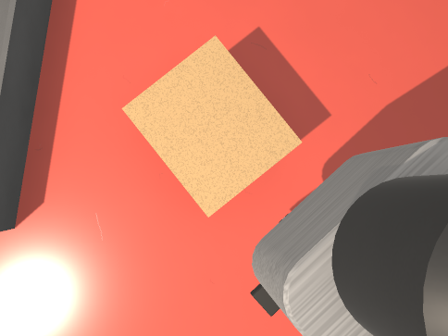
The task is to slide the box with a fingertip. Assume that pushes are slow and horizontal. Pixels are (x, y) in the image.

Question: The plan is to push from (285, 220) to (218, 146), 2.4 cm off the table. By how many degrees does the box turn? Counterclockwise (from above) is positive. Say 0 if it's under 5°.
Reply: 0
